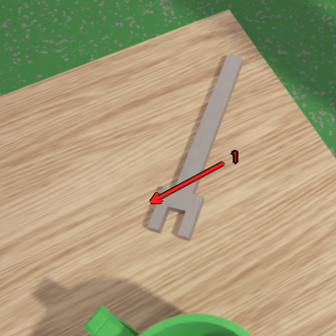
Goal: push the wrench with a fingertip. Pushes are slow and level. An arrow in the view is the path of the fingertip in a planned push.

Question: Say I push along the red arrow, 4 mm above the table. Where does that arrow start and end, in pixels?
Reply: From [222, 163] to [151, 201]

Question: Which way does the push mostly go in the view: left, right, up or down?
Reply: left

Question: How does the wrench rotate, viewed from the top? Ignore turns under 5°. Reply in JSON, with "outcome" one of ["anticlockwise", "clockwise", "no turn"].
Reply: {"outcome": "clockwise"}
